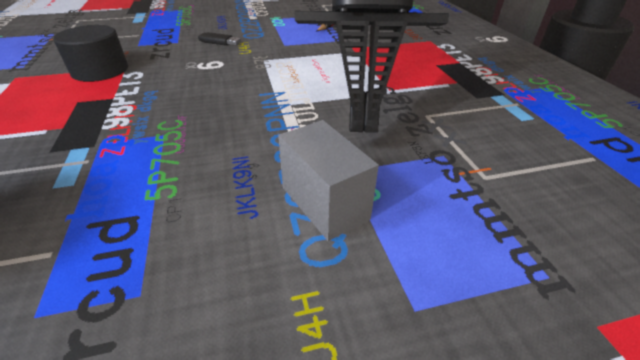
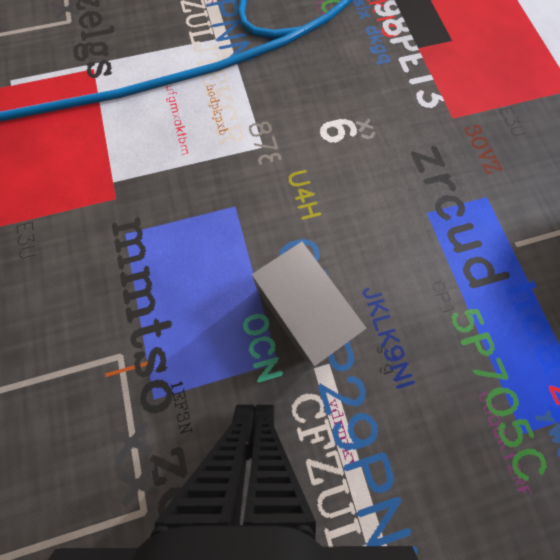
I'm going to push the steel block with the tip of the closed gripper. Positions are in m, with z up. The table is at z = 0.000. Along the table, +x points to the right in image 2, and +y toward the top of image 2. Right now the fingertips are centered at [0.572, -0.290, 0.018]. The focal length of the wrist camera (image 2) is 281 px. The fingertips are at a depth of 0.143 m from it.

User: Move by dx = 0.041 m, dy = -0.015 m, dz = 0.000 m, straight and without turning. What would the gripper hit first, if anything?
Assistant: Nothing

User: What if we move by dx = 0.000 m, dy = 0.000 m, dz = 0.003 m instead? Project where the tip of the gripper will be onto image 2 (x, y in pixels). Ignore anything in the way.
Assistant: [254, 412]
